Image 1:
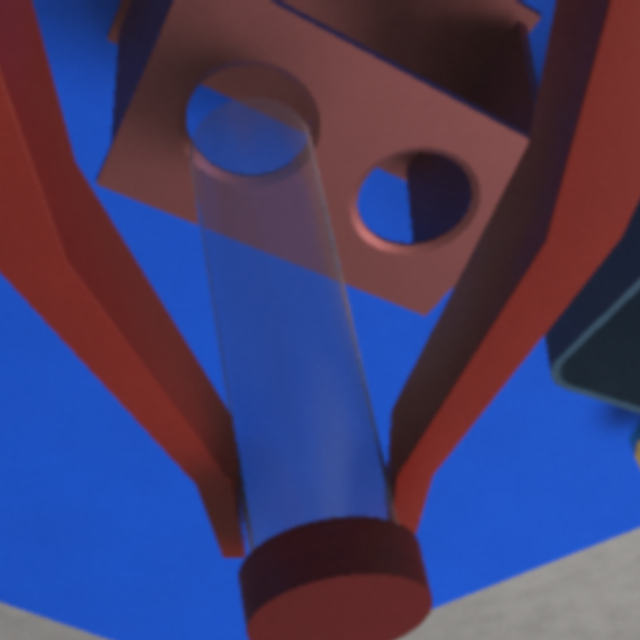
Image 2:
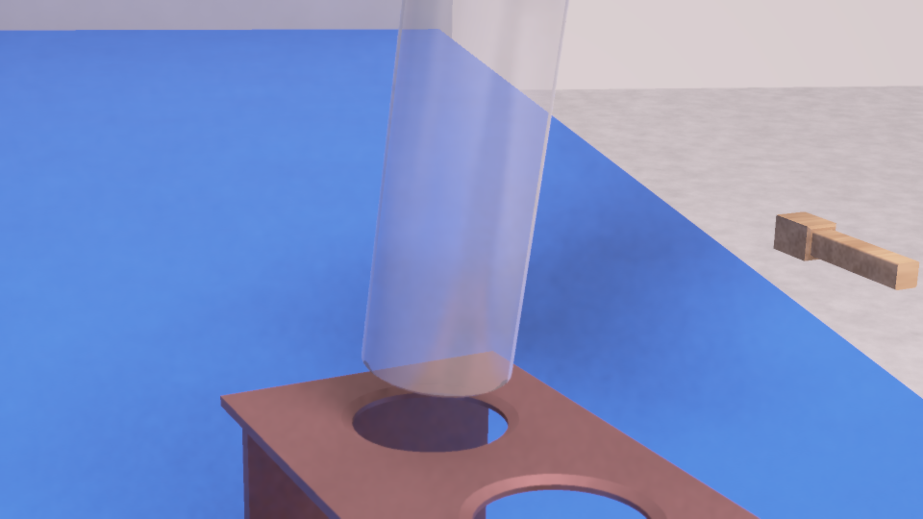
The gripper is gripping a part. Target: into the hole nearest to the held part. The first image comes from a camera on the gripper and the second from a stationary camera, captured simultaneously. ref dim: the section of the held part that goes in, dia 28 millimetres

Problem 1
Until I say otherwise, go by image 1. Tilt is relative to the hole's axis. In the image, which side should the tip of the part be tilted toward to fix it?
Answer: Right
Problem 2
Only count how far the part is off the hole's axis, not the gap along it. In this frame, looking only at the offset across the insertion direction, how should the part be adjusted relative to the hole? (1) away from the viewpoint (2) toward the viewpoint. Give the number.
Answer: 1
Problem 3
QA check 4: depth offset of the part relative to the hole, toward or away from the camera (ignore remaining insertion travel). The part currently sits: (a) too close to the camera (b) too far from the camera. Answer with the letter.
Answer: a
